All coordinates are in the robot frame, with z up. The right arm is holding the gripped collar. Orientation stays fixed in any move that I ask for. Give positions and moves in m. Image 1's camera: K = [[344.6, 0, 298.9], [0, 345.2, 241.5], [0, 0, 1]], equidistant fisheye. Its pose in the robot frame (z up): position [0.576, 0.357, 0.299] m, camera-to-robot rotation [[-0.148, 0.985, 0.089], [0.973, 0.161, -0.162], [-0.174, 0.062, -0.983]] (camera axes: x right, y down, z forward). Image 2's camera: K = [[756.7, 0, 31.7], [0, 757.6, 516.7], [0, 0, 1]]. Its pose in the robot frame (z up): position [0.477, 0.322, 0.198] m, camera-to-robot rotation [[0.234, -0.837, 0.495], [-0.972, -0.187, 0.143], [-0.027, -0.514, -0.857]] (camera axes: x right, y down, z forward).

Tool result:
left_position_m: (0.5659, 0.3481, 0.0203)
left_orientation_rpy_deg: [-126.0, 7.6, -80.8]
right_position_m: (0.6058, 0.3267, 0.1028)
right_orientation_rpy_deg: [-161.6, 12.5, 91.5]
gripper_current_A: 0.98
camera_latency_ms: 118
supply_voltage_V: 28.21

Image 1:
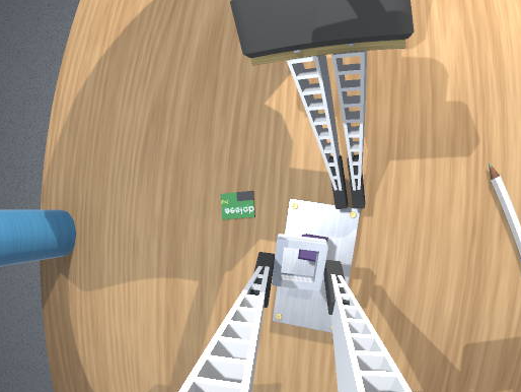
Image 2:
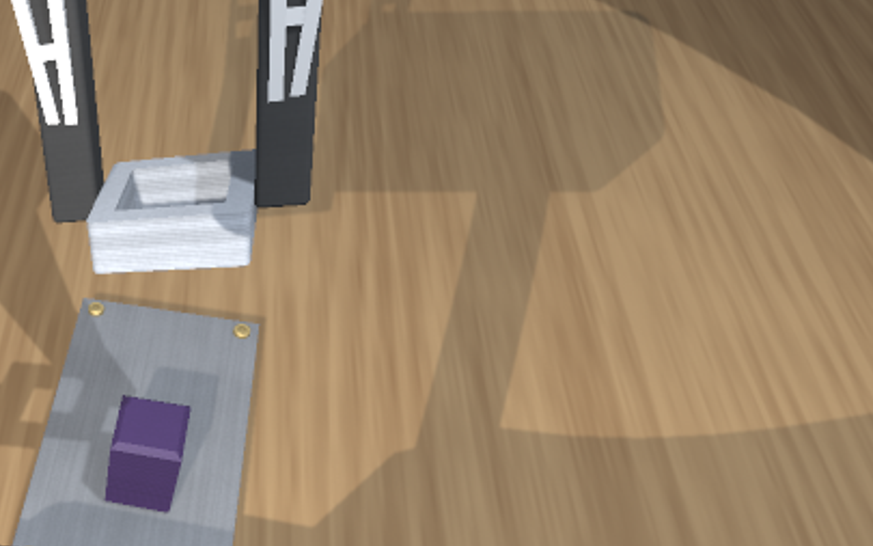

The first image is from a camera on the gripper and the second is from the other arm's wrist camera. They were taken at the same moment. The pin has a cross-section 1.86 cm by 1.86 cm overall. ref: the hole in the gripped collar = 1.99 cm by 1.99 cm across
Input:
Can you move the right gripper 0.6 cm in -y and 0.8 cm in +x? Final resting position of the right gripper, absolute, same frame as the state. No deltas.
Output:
(0.6138, 0.3207, 0.1028)
